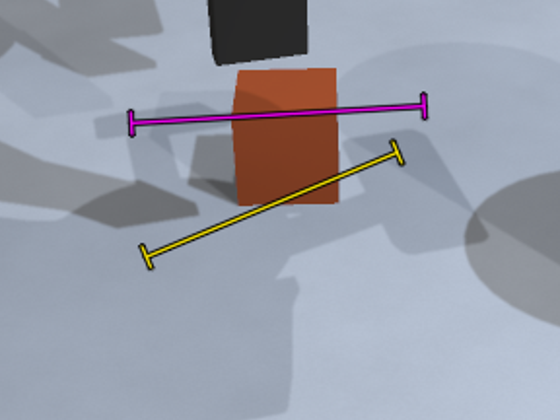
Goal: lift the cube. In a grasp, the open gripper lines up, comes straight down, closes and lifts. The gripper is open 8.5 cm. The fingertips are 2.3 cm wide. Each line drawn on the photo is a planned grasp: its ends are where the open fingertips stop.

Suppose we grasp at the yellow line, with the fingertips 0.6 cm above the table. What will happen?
It slips out as the fingers close.
